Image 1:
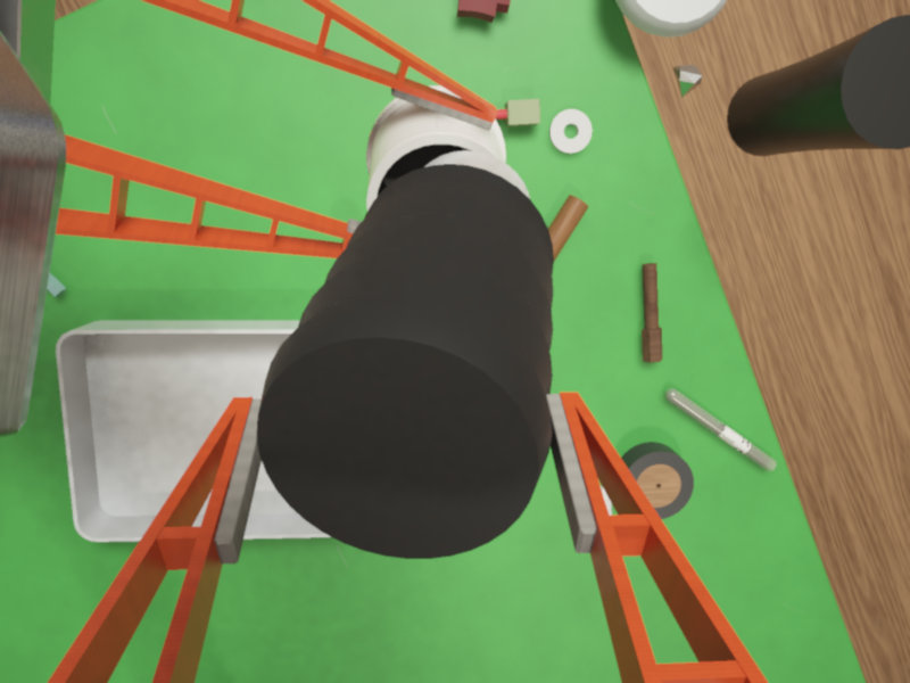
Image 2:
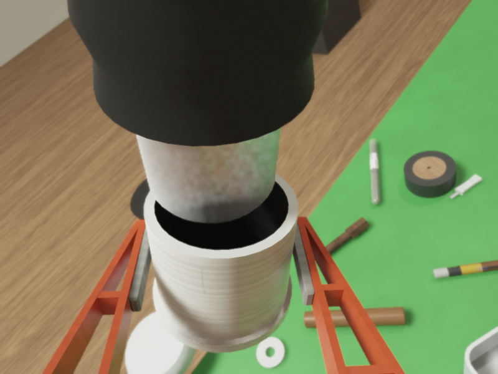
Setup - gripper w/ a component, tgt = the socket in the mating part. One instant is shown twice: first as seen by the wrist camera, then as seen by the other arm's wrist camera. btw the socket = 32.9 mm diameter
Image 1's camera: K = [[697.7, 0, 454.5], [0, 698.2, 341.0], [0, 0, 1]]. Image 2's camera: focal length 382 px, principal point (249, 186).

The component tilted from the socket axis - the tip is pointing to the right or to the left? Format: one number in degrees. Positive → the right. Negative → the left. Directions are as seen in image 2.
1.0
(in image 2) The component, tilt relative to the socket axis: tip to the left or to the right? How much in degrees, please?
Right, 1.0 deg
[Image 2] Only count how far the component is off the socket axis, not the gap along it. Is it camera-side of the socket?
No.
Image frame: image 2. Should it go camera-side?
Yes.
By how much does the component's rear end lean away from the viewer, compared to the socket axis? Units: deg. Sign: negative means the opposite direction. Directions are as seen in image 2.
-11.5
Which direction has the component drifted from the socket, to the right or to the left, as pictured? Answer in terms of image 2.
It has drifted to the left.
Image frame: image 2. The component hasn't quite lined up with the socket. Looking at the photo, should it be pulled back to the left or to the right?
It should be pulled back to the right.
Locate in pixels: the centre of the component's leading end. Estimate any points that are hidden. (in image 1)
(469, 211)
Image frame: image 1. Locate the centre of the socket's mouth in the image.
(440, 206)
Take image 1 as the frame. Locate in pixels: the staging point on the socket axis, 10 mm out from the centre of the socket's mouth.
(442, 224)
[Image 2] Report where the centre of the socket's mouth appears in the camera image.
(222, 201)
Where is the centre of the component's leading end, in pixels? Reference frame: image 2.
(212, 175)
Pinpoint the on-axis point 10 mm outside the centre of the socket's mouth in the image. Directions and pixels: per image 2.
(221, 167)
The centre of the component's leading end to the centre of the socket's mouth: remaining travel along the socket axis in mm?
3.2 mm
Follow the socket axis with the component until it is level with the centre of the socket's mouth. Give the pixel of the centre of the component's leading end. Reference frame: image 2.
(213, 185)
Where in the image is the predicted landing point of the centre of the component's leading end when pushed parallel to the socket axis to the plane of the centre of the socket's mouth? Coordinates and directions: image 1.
(468, 206)
